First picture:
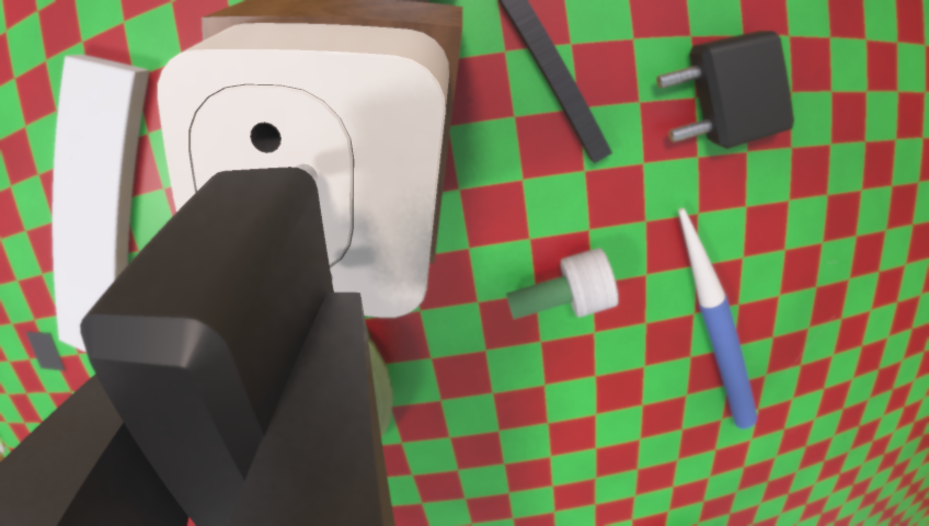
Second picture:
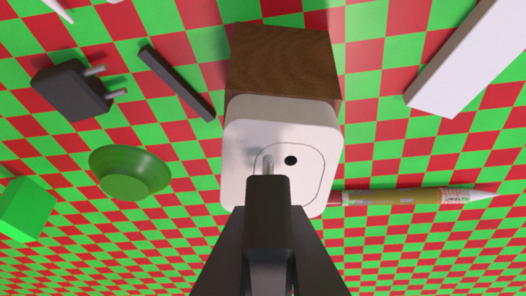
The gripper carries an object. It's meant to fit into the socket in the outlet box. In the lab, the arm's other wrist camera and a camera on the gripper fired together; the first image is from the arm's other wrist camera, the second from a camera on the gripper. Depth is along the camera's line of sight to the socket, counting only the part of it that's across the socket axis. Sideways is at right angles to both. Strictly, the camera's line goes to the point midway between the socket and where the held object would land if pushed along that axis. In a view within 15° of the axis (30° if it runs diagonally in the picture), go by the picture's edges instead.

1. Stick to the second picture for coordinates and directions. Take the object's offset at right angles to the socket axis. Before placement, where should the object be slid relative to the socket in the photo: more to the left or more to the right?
It should be slid more to the right.
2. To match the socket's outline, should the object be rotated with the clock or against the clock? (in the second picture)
with
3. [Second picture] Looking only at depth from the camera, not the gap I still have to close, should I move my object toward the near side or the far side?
Toward the far side.
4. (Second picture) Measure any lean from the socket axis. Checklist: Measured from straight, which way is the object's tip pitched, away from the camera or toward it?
The tip is pitched 4° toward the camera.
